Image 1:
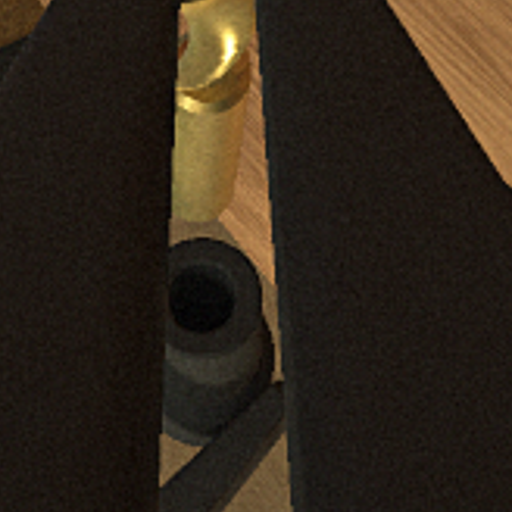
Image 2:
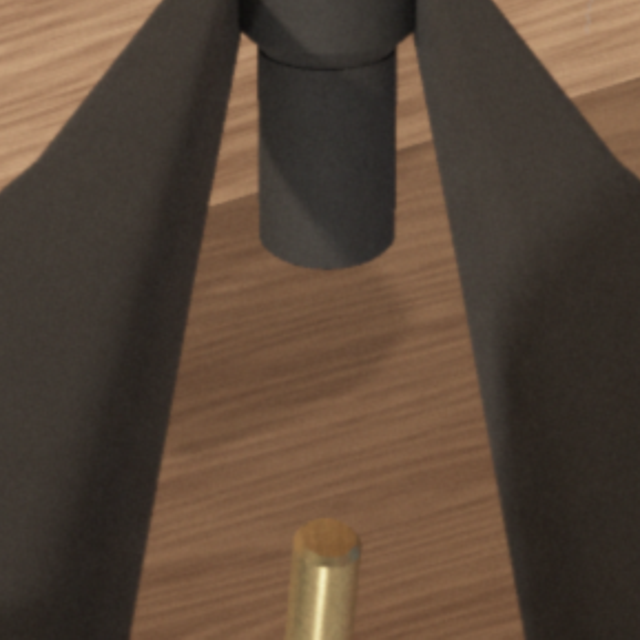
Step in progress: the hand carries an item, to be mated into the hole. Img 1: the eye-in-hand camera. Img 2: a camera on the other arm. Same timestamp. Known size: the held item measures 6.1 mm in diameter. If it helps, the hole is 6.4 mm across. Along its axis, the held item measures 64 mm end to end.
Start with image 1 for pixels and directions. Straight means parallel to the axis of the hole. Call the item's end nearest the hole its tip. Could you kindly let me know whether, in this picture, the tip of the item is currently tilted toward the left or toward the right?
The tip is tilted toward the left.

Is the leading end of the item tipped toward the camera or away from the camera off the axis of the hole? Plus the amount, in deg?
5° away

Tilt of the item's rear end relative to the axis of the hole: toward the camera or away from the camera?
Toward
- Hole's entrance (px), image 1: [202, 296]
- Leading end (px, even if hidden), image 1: [197, 186]
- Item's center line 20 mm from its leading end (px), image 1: [203, 109]
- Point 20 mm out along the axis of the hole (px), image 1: [198, 225]
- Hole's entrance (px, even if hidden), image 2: [327, 236]
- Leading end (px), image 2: [328, 537]
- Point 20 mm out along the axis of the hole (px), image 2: [327, 447]
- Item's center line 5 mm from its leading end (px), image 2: [323, 587]
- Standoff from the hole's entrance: 29.0 mm
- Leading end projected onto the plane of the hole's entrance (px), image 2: [328, 236]
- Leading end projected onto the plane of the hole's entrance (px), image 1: [201, 295]
